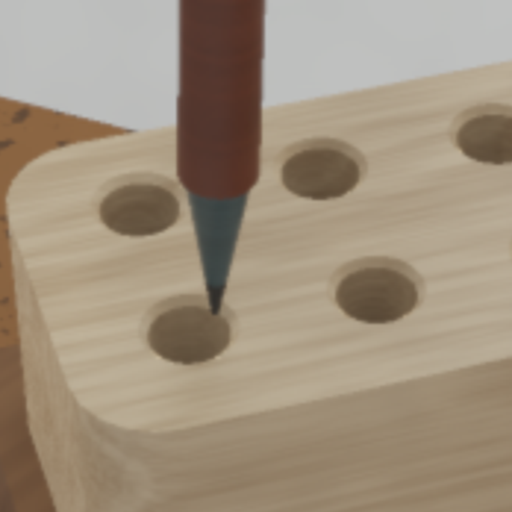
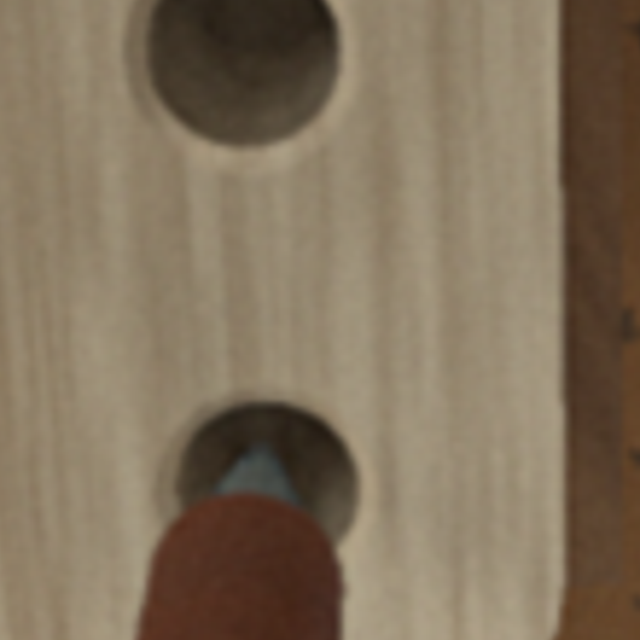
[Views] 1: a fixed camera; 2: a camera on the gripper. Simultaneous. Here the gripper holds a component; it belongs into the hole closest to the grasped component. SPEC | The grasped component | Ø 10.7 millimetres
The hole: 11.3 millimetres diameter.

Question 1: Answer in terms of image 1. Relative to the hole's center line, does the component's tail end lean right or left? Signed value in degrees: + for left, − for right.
-3

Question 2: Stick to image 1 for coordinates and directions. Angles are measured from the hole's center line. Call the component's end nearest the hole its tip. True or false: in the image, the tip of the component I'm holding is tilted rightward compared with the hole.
False
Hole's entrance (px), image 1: (189, 328)
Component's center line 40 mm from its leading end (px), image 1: (220, 78)
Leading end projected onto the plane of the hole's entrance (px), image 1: (215, 323)
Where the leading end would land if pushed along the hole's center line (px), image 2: (263, 437)

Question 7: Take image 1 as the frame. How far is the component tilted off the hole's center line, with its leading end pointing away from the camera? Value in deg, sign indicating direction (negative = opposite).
-1
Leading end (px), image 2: (262, 449)
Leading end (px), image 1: (215, 312)
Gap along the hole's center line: 2.0 mm
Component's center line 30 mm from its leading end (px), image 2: (241, 622)

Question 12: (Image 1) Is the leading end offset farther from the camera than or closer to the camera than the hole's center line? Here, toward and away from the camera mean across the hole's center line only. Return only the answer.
Farther

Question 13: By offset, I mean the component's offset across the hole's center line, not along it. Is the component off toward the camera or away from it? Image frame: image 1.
away
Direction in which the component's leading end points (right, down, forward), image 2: [0.00, -0.48, 0.88]
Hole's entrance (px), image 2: (267, 496)
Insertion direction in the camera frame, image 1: [-0.06, 0.72, 0.69]
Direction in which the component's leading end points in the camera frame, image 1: [-0.10, 0.73, 0.68]
